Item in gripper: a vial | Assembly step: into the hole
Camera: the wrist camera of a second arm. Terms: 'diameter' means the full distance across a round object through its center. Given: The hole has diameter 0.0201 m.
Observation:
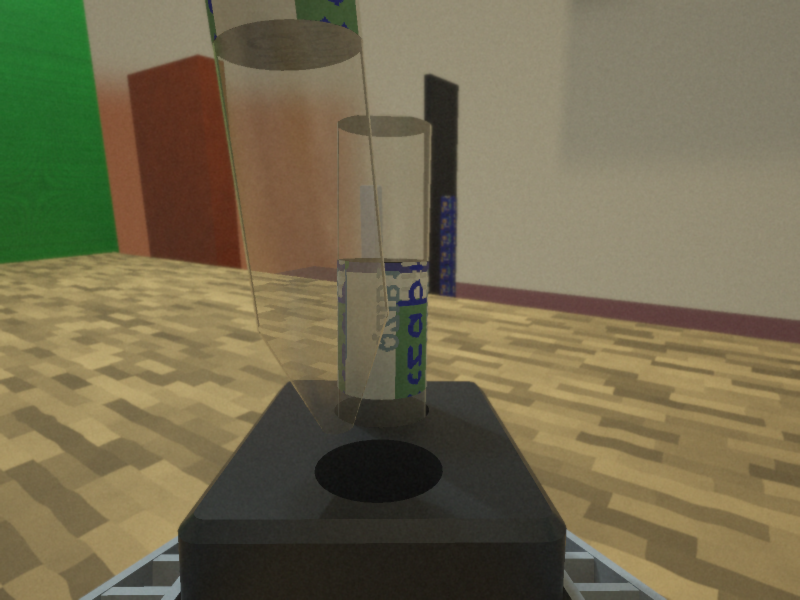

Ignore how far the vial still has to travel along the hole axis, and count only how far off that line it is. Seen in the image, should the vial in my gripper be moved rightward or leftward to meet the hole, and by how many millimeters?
Rightward, 6.3 mm
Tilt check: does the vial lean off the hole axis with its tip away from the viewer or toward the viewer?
Away
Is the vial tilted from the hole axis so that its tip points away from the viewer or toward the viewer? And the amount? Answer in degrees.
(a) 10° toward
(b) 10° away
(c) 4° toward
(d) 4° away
d
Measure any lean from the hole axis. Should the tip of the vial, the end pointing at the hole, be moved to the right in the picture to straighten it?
No
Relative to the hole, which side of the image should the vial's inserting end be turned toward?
Left
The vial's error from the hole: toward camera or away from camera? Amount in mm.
Toward camera, 2.0 mm.
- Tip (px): (338, 426)
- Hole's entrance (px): (379, 466)
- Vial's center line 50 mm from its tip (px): (292, 69)
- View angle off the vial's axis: 64°
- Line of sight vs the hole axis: 63°
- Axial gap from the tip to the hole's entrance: 7.6 mm
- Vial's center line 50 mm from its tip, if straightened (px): (336, 77)
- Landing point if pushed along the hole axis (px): (338, 474)
